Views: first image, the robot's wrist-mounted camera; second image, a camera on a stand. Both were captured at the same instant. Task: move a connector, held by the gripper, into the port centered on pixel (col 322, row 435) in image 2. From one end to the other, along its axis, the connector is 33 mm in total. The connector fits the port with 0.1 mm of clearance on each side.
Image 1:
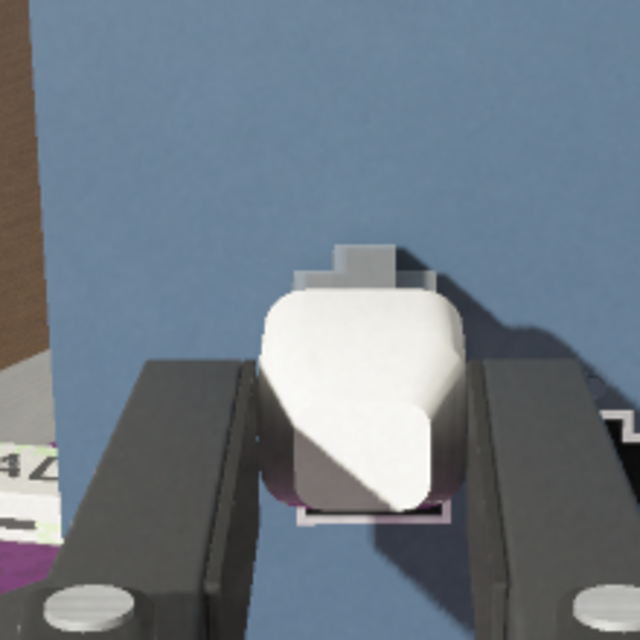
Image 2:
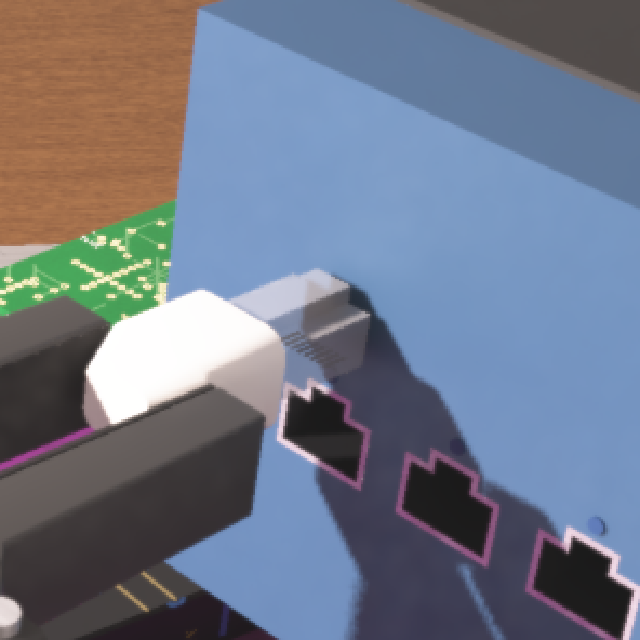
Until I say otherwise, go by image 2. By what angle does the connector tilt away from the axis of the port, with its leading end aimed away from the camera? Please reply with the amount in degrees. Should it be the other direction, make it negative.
0
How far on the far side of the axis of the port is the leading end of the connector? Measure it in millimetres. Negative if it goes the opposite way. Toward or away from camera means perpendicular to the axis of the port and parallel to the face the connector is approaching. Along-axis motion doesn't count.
-10.5
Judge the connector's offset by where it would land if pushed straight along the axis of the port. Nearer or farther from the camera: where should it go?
farther
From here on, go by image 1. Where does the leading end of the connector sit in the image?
(365, 307)
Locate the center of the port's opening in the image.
(373, 479)
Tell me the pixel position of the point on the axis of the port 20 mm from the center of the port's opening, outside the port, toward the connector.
(372, 577)
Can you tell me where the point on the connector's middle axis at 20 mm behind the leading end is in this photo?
(363, 390)
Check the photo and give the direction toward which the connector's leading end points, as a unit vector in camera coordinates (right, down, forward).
[0.00, -0.39, 0.92]
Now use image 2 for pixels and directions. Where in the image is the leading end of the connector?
(329, 318)
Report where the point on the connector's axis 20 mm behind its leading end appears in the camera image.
(203, 371)
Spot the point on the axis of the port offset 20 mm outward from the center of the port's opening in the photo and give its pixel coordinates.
(200, 490)
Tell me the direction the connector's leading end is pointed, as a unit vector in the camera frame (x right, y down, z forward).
[0.81, -0.32, 0.50]
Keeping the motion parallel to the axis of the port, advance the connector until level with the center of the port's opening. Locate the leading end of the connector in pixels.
(337, 315)
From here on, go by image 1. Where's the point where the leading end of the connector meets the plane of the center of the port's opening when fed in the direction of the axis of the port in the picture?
(365, 302)
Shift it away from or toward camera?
Away
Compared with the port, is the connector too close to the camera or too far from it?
Too close
